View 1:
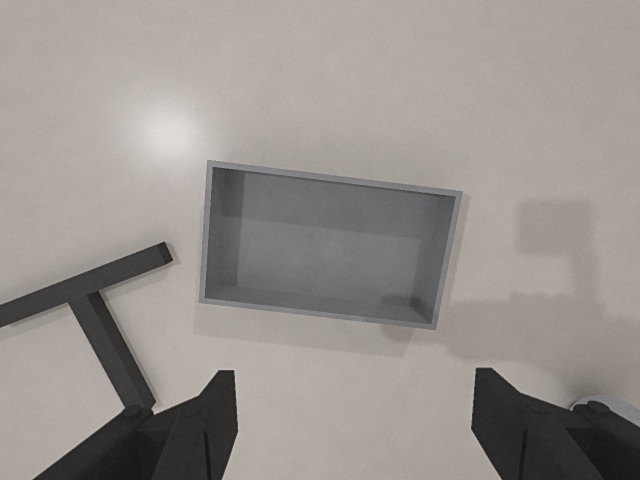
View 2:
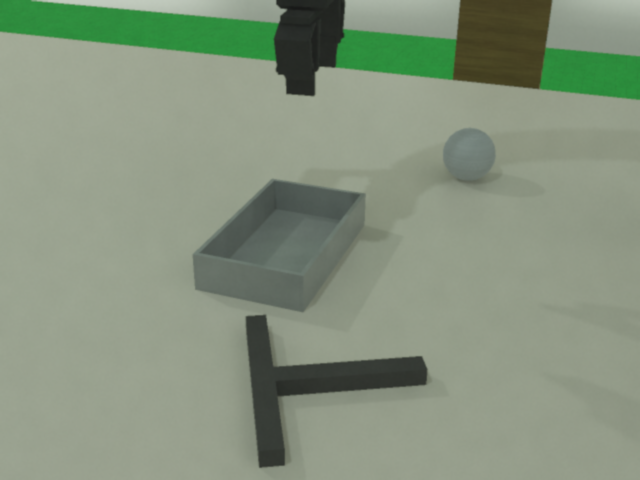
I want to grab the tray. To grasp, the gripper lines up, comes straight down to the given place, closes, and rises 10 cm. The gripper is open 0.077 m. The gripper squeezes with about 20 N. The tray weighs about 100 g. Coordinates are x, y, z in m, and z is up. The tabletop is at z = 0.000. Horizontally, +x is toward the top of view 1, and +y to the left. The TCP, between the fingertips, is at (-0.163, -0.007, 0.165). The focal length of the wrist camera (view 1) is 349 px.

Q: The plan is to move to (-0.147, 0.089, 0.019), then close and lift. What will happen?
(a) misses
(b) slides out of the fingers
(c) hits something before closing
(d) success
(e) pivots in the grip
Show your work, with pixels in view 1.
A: Open fingertips: (151, 252) and (257, 251)
Their height above the table: 0.019 m
Way in: clear.
The fingers overlap it by 0.016 m from their tips.
Width at the pads: 0.006 m
Once gripped, the pads press on it head-on.
Weight: about 100 g
Center of mass: (326, 242), 0.084 m horizontally from the middle of where it's gripped
The pads can hold that.
Answer: d
